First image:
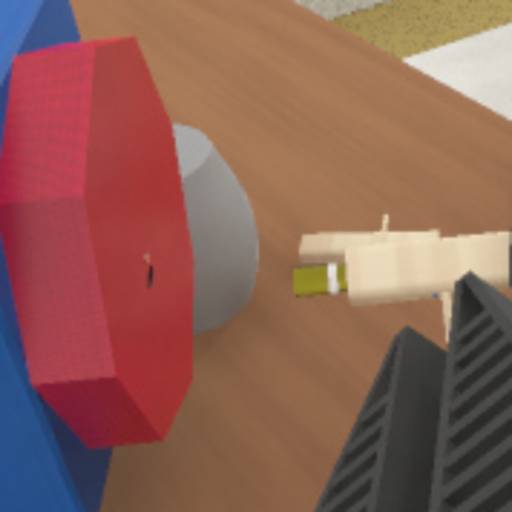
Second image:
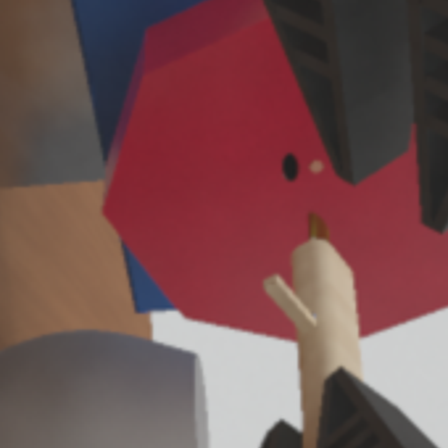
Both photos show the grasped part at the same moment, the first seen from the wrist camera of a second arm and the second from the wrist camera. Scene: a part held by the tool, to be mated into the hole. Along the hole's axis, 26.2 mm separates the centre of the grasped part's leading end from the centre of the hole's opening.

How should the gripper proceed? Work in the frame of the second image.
Turn the part 28 degrees clockwise, as seen from its rear end. Move the part 3.5 mm to the left and 10.2 mm further from the camera. Then push it straight in.
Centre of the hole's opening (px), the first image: [150, 277]
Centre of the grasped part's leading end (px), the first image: [294, 283]
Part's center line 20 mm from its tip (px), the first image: [414, 270]
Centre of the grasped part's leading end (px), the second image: [318, 223]
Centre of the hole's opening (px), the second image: [290, 167]
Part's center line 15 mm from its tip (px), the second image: [324, 296]
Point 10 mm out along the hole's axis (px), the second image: [292, 207]
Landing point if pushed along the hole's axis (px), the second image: [308, 113]
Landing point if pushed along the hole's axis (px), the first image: [137, 299]
